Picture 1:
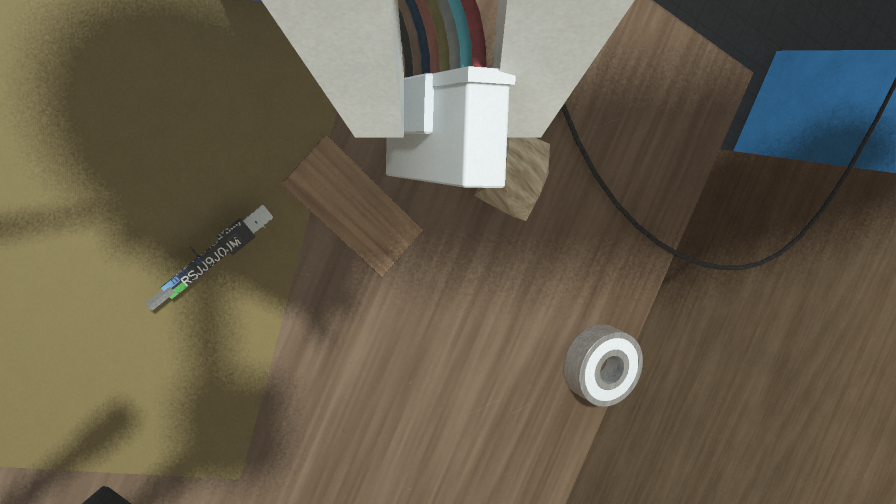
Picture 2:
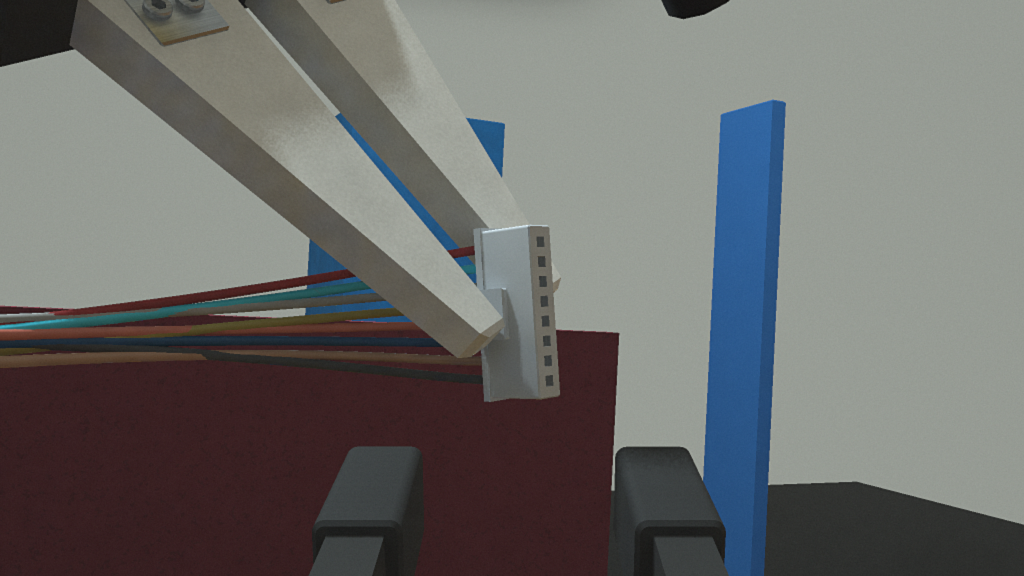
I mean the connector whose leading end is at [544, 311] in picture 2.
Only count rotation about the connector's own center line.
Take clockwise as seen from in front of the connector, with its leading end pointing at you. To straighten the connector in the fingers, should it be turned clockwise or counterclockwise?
counterclockwise
